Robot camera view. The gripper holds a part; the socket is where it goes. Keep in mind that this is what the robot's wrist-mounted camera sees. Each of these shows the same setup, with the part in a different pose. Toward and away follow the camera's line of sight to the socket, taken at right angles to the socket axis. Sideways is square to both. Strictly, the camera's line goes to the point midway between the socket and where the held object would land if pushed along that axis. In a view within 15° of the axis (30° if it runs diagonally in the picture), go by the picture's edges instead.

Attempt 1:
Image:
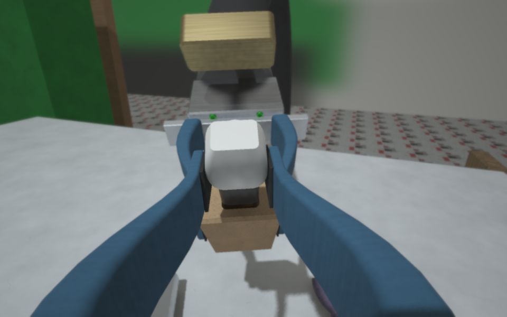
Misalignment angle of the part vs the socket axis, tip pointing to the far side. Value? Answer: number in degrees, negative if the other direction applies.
0
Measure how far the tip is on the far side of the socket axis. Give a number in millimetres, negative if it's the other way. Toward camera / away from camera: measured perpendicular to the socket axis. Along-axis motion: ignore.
0
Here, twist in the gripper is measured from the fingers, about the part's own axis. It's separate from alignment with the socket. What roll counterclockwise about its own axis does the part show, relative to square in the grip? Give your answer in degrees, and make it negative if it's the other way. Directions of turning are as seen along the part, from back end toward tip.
0
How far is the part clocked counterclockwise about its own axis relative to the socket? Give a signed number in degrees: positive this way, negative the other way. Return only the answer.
0
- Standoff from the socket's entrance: 2 mm

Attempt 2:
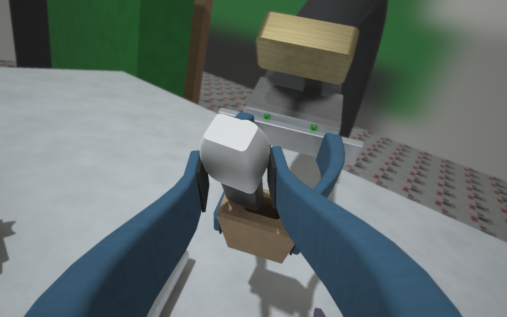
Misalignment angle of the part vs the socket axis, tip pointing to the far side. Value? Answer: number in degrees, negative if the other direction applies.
-2
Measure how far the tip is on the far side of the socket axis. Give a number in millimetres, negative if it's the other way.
2
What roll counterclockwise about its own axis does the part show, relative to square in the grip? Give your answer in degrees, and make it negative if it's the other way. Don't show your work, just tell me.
-28
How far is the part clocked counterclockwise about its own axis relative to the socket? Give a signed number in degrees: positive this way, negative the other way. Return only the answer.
-8
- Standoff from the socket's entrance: 1 mm

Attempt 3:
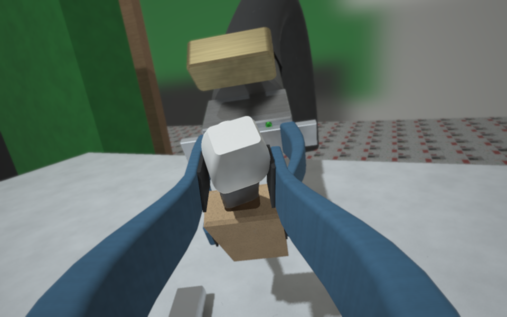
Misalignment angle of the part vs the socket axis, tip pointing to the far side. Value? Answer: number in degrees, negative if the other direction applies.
8
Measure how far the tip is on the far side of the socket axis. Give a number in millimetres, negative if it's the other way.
-2
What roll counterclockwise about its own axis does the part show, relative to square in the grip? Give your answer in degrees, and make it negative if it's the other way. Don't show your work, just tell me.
17
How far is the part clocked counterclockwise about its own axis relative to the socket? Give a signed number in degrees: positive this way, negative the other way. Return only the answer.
17
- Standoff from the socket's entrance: 7 mm

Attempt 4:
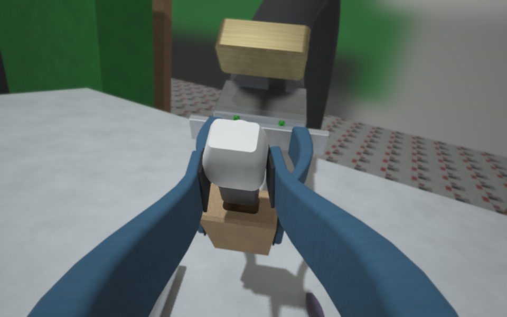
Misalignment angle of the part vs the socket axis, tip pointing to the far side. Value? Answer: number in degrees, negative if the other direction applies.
0
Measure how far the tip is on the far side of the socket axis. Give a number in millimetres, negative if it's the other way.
0
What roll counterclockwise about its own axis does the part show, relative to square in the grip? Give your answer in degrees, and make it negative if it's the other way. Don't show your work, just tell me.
-12
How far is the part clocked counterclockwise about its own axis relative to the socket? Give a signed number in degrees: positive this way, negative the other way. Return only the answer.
0
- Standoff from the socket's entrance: 8 mm

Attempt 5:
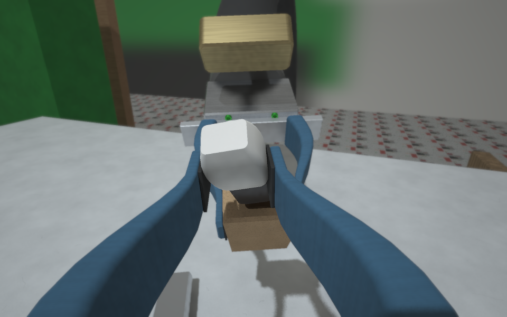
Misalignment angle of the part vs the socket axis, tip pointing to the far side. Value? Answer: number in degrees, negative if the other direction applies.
2
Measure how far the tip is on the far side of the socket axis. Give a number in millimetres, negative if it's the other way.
-1
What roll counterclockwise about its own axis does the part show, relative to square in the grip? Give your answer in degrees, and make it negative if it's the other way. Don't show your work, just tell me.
0
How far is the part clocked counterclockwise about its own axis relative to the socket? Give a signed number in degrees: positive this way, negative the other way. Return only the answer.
0
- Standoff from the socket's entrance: 4 mm

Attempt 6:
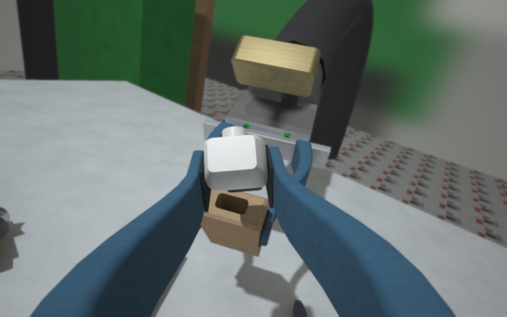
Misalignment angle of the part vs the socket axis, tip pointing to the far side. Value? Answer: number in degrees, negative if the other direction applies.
14
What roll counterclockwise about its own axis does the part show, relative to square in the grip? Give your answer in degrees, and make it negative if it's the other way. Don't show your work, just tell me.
1
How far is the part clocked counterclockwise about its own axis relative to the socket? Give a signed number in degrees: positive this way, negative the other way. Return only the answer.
20
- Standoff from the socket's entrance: 22 mm
